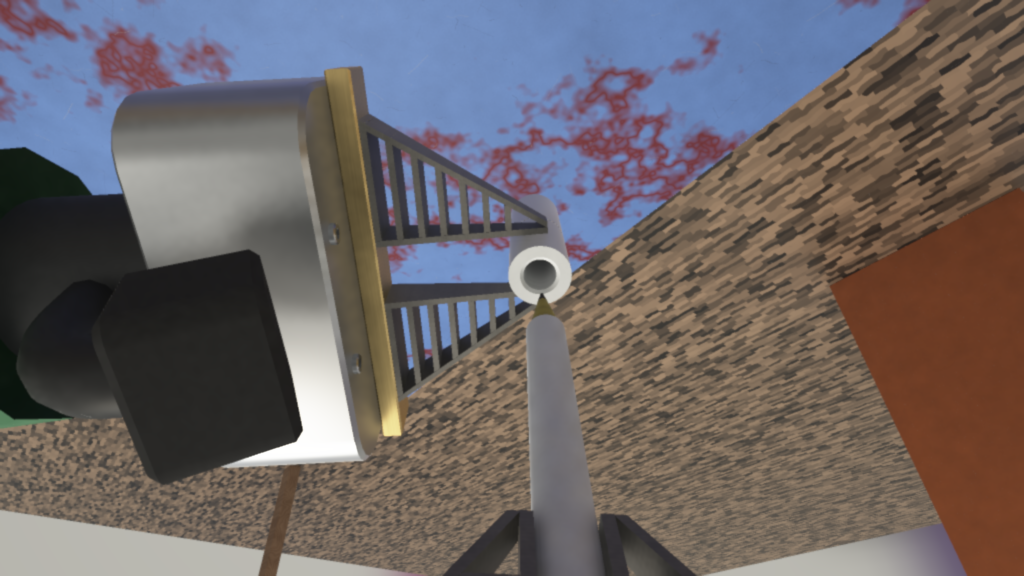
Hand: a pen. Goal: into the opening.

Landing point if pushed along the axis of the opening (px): x=539, y=276
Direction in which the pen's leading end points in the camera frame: [0.02, -0.40, 0.92]
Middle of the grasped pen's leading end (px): x=541, y=294
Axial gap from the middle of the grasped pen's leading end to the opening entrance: 11.4 mm
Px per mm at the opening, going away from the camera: 3.6
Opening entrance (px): x=539, y=276
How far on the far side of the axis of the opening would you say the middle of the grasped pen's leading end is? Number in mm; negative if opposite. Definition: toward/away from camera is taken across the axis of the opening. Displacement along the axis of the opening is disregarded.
0.0
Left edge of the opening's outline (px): x=523, y=277
